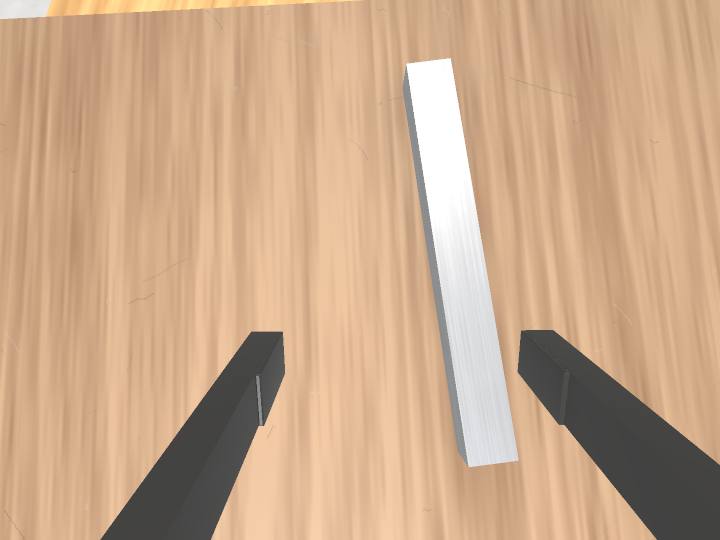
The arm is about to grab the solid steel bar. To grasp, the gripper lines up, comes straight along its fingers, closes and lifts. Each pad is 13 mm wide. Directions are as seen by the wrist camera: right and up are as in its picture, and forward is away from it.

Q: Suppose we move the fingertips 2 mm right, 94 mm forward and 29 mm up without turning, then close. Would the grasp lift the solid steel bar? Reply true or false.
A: false

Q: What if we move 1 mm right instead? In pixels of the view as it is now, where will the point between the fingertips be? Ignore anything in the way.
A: (404, 351)

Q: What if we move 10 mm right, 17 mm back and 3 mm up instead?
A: (451, 353)

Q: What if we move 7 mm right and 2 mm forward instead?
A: (424, 349)

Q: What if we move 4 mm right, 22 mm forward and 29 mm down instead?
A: (406, 425)

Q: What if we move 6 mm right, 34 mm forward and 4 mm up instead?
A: (408, 321)

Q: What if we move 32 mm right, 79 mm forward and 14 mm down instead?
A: (452, 348)

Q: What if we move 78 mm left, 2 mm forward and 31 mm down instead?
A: (122, 461)

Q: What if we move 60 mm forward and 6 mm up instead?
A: (386, 308)
